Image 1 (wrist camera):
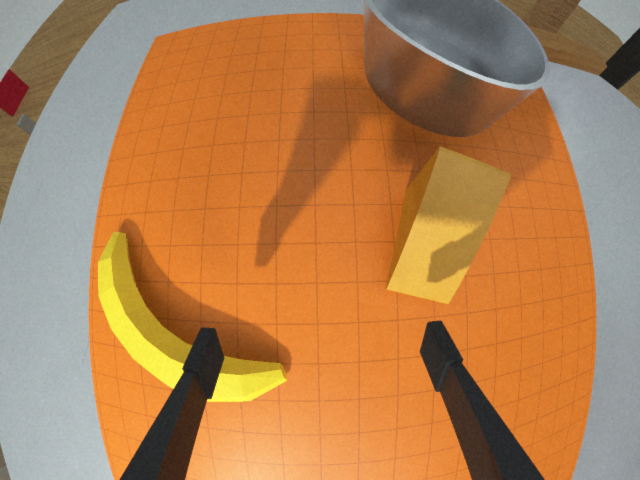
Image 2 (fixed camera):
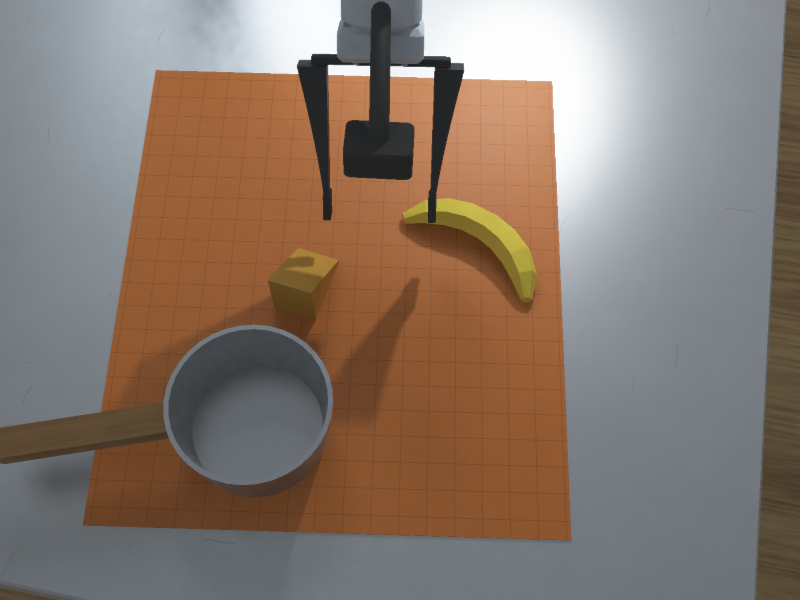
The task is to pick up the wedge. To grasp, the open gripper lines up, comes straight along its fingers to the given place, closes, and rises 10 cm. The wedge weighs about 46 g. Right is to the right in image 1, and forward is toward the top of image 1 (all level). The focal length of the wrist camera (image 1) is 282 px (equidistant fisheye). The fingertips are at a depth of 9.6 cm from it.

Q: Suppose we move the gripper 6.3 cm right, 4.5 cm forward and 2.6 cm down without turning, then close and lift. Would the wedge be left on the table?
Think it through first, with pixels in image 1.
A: Open fingertips: [376, 238] and [505, 235]
Their height above the table: 1.2 cm
Way in: clear.
The fingers overlap it by 1.7 cm from their tips.
Width at the pads: 3.7 cm
Once gripped, the pads press on it about 5° from head-on.
Weight: about 46 g
Center of mass: [442, 223]
The pads can hold that.
Answer: No
